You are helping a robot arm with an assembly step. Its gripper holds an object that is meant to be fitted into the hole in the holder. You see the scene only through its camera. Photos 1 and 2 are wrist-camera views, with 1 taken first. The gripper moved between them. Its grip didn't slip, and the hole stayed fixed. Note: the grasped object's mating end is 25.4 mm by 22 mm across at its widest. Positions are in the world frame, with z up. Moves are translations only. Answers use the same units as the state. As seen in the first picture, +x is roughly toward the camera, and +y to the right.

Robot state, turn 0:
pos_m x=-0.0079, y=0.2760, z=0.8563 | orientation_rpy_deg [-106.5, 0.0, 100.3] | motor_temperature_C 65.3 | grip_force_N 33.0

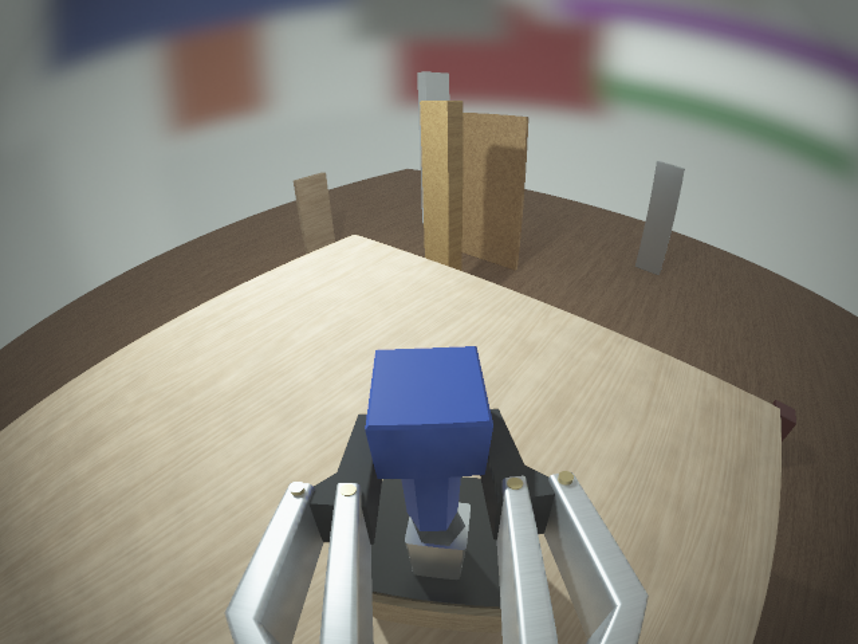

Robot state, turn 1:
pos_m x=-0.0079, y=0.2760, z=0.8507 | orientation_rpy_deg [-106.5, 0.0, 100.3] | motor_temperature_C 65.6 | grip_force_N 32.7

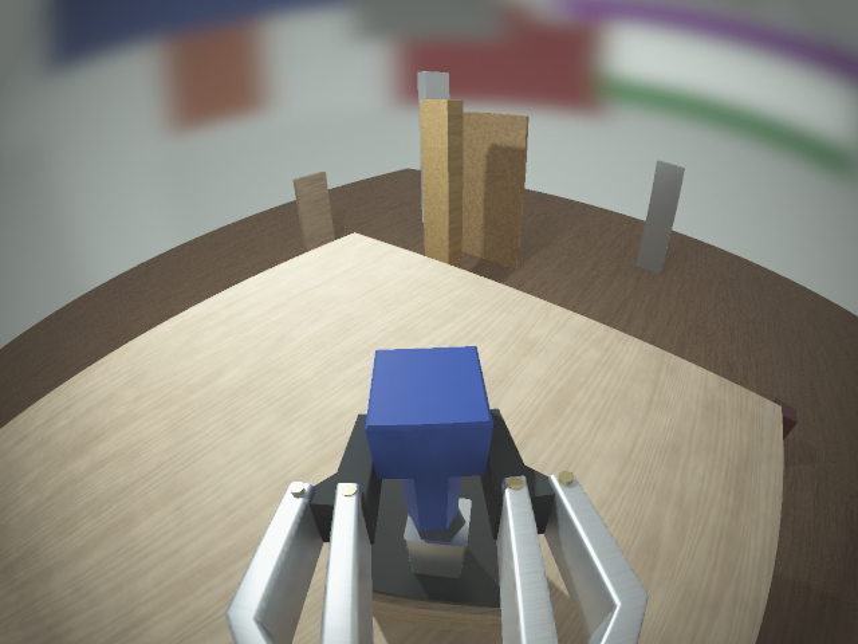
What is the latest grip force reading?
32.7 N
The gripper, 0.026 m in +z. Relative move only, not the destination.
x=0.0000, y=0.0000, z=0.0260
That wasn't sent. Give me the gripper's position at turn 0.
x=-0.0079, y=0.2760, z=0.8563
